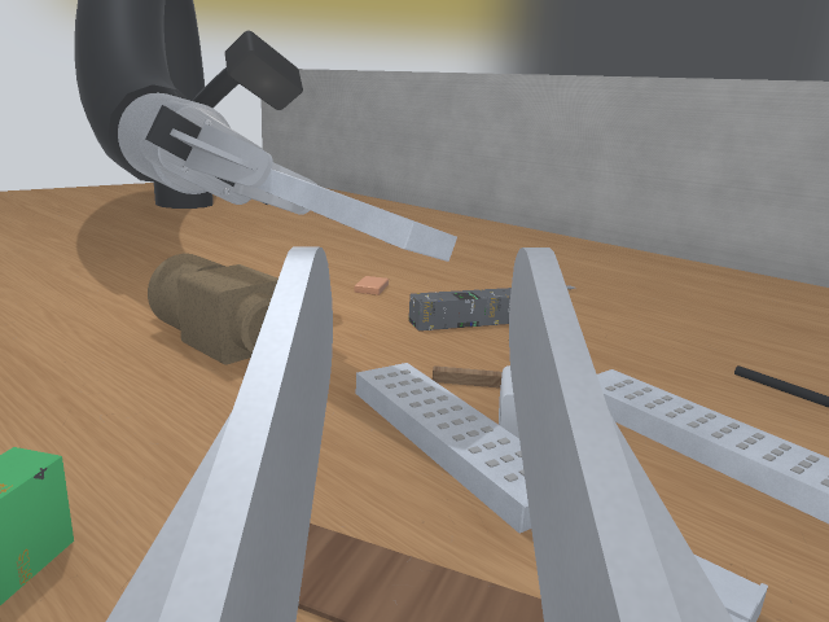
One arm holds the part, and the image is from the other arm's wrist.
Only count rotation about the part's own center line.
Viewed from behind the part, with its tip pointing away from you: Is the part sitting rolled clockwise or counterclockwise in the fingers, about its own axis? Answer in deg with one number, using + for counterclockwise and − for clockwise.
-11

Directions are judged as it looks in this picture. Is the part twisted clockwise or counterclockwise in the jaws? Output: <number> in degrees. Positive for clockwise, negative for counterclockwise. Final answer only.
-11

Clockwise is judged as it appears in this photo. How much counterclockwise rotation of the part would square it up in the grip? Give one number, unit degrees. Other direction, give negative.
-11

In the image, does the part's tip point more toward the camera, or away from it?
toward
